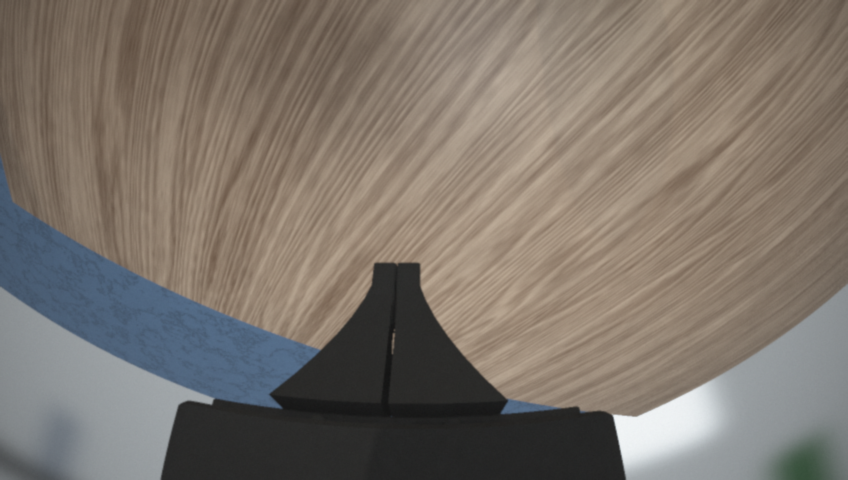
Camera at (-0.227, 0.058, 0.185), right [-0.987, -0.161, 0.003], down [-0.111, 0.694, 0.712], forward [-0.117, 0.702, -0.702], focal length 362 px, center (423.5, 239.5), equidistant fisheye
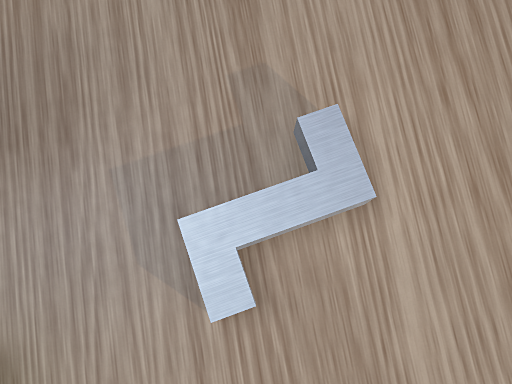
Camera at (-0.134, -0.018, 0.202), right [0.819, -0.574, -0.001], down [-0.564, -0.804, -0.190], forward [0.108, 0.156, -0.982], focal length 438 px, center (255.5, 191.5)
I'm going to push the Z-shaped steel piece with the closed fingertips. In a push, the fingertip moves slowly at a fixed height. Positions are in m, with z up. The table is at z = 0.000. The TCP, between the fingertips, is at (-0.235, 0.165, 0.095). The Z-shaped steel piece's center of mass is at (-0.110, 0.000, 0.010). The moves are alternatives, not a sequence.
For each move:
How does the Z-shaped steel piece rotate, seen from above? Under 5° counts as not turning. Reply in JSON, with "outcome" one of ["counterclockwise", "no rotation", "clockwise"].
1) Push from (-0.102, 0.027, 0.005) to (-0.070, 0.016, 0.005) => {"outcome": "clockwise"}
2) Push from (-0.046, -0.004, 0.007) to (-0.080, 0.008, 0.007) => {"outcome": "counterclockwise"}
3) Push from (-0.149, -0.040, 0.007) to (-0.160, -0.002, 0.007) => {"outcome": "clockwise"}
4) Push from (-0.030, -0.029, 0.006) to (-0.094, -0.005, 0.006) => {"outcome": "no rotation"}
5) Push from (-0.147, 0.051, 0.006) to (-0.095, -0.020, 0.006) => {"outcome": "counterclockwise"}
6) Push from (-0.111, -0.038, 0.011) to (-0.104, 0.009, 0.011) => {"outcome": "counterclockwise"}
